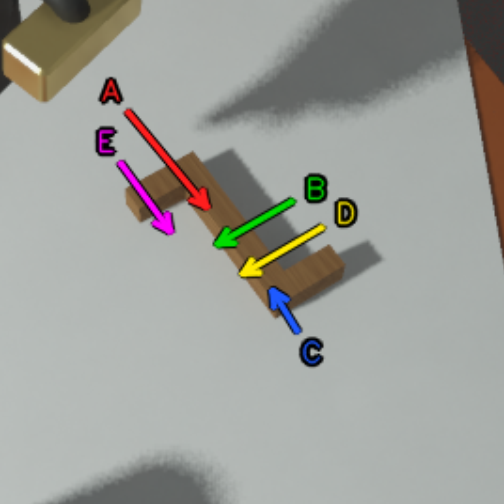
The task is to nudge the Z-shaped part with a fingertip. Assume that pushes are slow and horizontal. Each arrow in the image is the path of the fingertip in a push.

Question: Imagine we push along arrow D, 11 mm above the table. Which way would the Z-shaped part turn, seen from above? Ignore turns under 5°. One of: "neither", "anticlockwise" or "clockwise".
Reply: clockwise
